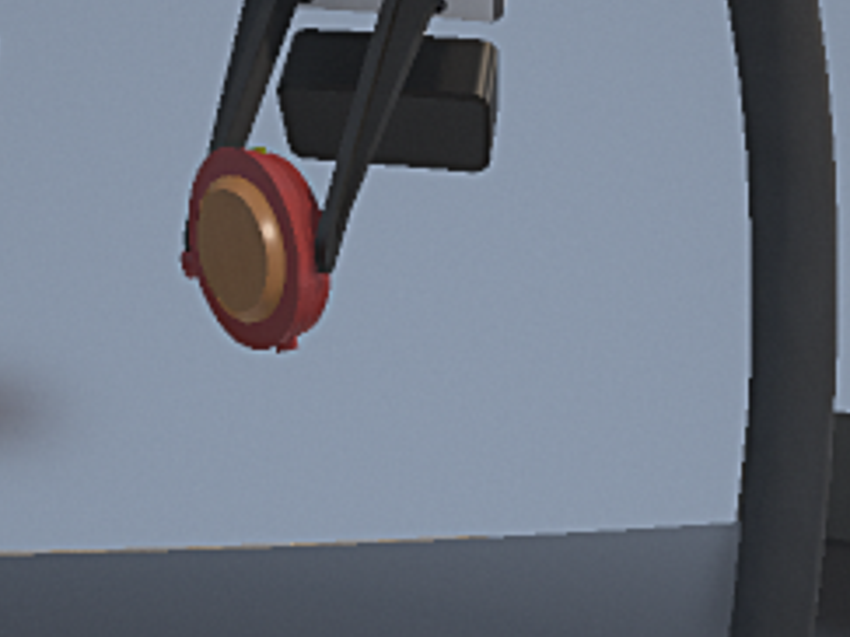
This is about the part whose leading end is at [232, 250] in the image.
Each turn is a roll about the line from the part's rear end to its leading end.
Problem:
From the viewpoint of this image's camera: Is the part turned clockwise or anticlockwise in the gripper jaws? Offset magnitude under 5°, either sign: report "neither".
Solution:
anticlockwise
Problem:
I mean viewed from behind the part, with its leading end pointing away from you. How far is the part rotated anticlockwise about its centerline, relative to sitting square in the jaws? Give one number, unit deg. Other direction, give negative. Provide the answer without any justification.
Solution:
-18.3
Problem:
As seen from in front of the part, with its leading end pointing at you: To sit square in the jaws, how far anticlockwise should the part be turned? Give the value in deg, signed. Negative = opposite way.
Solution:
-18.3
